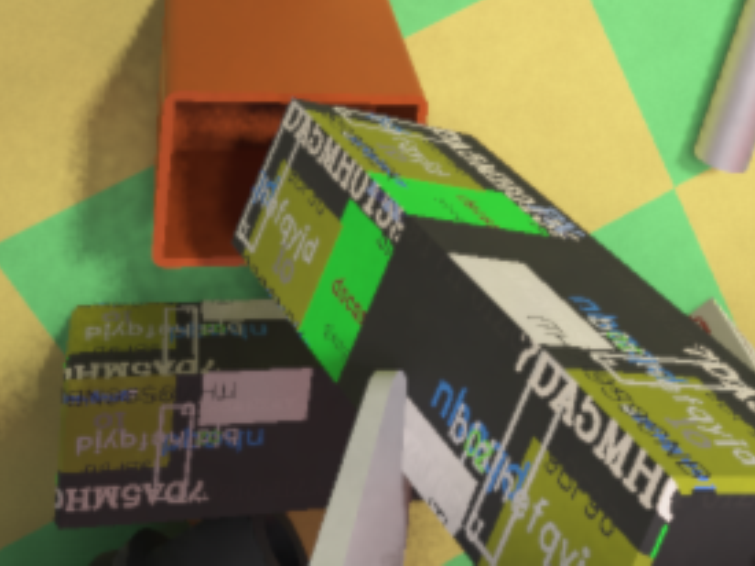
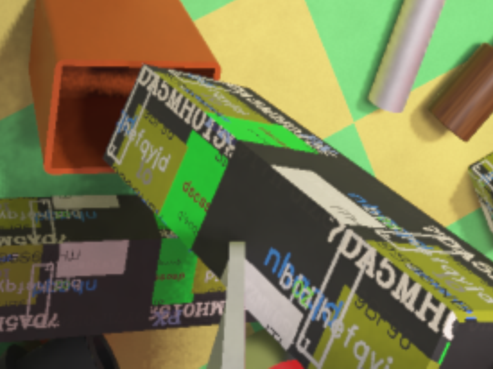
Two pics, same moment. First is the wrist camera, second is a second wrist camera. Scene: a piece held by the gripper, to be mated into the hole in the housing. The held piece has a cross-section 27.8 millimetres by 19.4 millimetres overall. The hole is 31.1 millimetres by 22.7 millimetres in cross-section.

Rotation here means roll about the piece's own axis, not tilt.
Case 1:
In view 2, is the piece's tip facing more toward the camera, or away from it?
away
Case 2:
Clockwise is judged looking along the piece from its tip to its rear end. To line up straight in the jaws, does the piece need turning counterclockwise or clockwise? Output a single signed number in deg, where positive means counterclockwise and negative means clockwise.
-28.9
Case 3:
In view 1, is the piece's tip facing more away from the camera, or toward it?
away
